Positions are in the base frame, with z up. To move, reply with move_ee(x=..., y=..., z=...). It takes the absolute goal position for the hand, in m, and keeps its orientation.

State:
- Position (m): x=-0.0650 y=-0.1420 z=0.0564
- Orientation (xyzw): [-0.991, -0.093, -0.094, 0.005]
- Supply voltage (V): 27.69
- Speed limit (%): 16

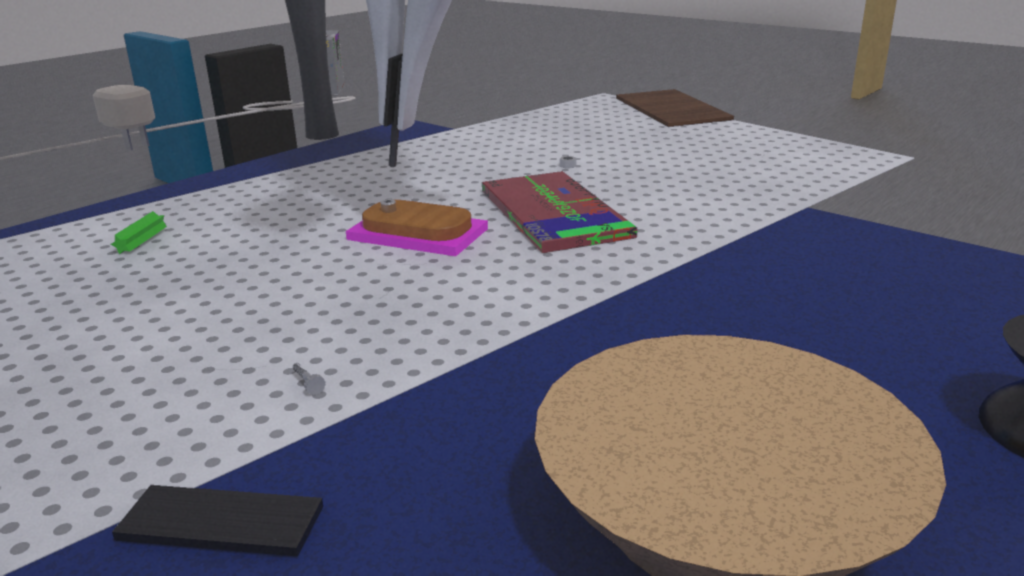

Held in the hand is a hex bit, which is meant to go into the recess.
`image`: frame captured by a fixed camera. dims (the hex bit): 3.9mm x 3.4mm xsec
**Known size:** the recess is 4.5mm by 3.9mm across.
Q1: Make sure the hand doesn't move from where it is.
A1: move_ee(x=-0.0650, y=-0.1420, z=0.0564)
